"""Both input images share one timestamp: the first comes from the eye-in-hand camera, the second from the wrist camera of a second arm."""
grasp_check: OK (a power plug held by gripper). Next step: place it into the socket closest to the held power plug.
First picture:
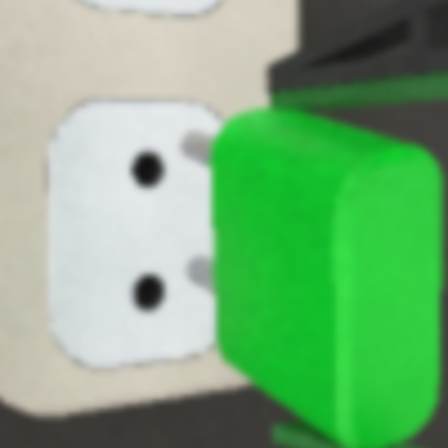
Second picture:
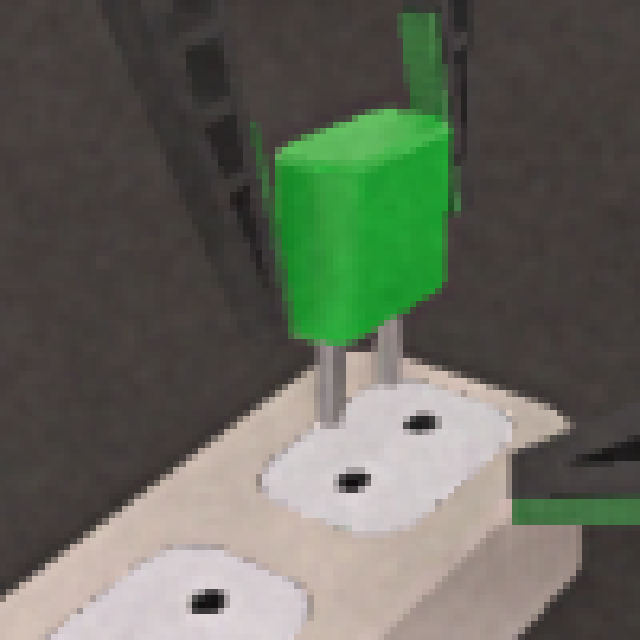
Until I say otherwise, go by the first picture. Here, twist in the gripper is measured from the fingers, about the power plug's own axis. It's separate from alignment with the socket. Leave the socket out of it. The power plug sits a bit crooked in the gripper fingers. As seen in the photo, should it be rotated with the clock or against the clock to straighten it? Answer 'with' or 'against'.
with
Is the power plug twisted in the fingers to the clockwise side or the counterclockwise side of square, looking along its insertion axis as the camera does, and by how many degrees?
the counterclockwise side, 9.6 degrees
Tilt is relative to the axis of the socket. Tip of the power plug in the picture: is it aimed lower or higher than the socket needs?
higher
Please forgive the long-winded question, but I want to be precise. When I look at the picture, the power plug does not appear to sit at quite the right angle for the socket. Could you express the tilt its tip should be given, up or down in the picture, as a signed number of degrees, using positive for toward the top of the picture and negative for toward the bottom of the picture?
-12.8°
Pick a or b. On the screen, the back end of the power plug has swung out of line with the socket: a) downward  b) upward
a
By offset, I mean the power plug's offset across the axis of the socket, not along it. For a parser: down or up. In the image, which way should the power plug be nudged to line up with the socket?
down
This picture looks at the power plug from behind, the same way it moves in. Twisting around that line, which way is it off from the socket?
Counterclockwise.
